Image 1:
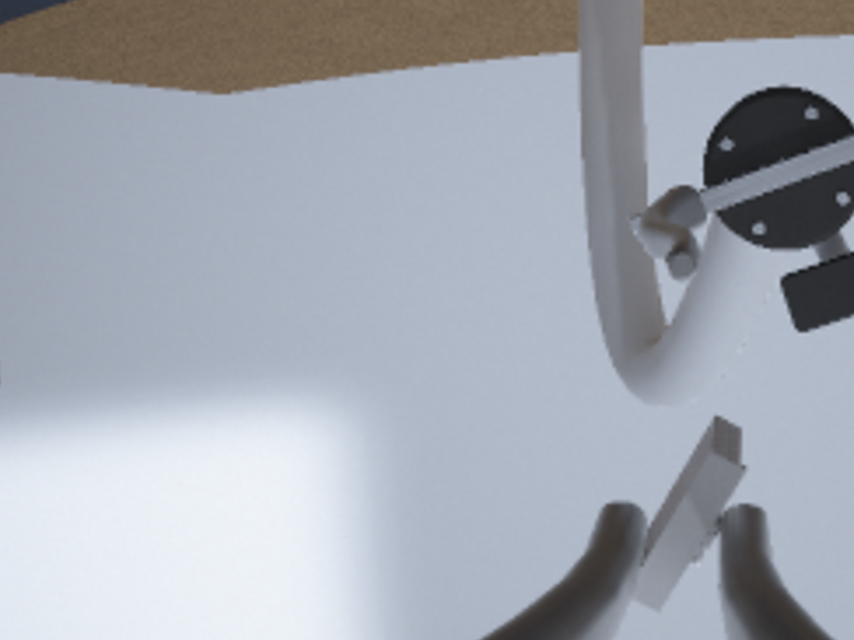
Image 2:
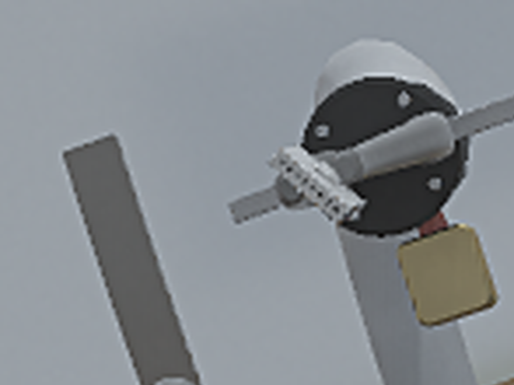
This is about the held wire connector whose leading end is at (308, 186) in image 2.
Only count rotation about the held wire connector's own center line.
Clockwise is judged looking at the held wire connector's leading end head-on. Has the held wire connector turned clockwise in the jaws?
no
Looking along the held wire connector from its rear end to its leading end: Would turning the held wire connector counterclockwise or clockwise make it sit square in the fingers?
counterclockwise
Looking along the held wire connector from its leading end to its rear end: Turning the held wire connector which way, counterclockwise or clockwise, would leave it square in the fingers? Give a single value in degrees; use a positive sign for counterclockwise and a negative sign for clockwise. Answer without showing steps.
-29
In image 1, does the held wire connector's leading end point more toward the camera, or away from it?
away
